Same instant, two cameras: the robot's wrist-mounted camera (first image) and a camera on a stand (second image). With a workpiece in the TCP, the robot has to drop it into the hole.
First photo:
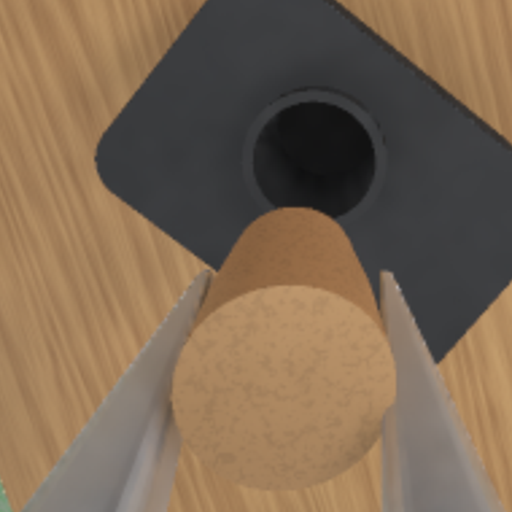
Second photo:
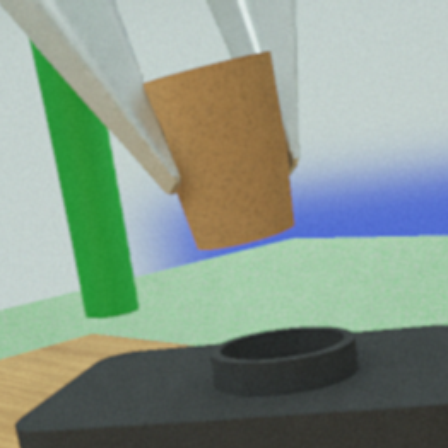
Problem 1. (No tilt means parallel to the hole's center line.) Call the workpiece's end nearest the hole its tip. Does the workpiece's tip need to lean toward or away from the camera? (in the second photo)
It needs to lean toward the camera.
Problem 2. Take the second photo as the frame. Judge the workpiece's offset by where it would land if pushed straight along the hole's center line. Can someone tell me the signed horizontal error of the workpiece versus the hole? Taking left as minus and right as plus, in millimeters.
-6 mm
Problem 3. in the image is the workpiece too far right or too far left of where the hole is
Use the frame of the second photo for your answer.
too far left
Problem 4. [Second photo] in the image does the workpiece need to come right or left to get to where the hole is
right
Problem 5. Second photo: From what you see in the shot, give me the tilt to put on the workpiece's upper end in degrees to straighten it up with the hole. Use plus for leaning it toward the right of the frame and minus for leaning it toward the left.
6°
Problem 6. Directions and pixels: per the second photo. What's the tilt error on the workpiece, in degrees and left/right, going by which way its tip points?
6° right
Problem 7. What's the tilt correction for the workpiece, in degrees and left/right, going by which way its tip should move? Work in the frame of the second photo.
6° left
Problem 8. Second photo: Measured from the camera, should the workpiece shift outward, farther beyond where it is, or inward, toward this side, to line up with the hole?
Inward
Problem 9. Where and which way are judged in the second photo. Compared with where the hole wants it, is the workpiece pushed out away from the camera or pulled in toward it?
Pushed out
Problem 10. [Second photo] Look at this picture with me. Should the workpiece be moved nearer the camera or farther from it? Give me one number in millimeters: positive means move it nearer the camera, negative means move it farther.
+15 mm
